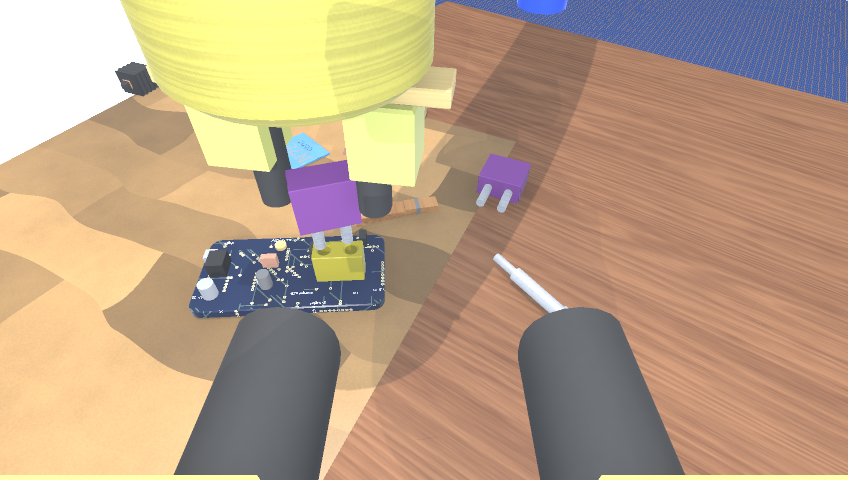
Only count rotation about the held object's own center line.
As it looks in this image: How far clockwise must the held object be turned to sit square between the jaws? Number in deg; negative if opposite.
+26
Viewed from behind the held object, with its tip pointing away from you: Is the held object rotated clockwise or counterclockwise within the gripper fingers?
counterclockwise
